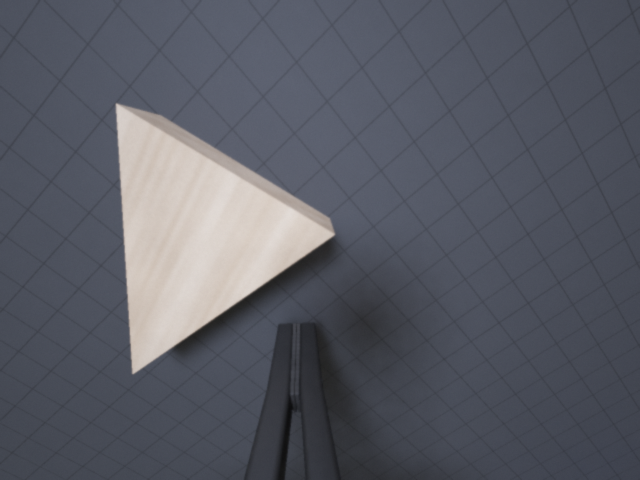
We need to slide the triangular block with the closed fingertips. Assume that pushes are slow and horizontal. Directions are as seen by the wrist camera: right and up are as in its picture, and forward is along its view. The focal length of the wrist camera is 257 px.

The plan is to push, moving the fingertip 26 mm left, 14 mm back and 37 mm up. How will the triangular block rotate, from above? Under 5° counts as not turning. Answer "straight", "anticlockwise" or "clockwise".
straight
